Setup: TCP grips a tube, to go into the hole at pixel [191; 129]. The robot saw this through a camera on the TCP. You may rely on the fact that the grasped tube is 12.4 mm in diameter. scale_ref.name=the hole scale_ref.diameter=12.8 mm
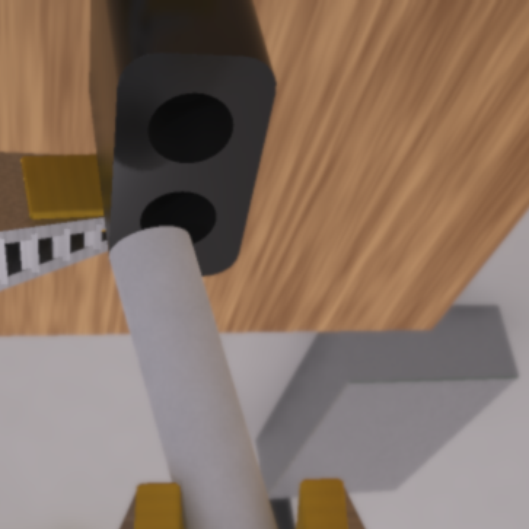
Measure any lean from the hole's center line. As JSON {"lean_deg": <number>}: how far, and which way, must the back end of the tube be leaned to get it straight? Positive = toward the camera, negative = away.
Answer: {"lean_deg": 18}

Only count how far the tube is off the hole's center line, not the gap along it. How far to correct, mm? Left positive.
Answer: -9 mm

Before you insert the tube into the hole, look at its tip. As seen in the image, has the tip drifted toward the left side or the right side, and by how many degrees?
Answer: The left side, 6 degrees

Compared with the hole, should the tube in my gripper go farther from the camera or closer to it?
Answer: It should go closer to the camera.

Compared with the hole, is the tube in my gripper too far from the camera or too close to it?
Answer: It's too far from the camera.
